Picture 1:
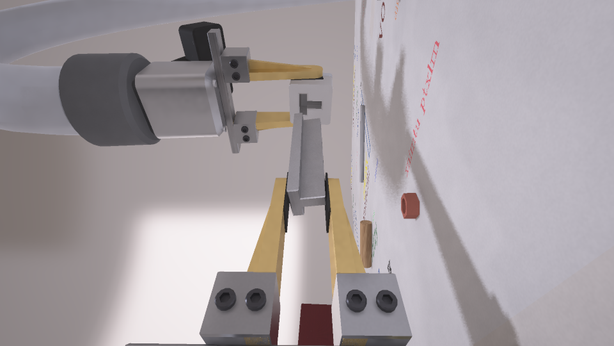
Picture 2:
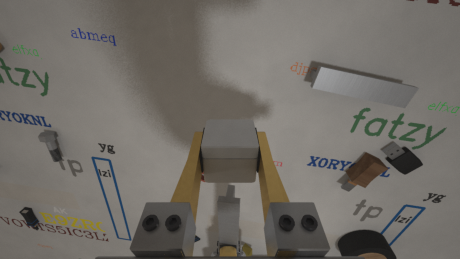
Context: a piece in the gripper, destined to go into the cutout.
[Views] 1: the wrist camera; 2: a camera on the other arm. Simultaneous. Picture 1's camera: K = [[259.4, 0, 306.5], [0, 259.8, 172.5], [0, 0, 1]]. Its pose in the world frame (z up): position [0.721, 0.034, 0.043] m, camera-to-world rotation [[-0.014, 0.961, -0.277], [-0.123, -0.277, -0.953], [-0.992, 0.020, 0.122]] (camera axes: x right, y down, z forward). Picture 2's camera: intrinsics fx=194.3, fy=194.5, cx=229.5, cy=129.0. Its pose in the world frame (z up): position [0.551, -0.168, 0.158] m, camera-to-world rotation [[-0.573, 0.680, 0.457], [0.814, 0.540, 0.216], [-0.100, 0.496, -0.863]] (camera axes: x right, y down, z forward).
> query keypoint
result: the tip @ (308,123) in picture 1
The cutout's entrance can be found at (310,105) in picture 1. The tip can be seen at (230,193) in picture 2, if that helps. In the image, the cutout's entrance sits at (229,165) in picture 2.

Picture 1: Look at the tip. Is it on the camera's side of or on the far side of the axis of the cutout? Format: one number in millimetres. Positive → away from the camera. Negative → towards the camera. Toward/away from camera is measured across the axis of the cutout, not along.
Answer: 0
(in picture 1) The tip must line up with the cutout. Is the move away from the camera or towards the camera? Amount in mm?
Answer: 0 mm
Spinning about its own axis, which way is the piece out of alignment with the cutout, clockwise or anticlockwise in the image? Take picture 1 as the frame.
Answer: It's out anticlockwise.
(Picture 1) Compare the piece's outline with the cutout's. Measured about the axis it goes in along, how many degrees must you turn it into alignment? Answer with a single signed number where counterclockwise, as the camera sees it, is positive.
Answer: -8.4 degrees
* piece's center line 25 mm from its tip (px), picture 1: (308,144)
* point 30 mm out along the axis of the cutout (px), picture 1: (307,125)
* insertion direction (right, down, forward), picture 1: [0.06, -0.63, 0.78]
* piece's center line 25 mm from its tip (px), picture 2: (229,213)
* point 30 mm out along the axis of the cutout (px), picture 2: (229,196)
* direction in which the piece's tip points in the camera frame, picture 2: [0.00, -0.83, -0.56]
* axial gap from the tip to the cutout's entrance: 26 mm
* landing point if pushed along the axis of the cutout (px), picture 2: (230,164)
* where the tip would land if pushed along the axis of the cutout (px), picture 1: (310,105)
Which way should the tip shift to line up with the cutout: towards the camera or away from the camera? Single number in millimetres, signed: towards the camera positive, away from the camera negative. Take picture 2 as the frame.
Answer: 0
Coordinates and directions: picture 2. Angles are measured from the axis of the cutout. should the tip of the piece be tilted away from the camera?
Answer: yes
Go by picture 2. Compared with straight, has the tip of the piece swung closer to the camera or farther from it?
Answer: closer
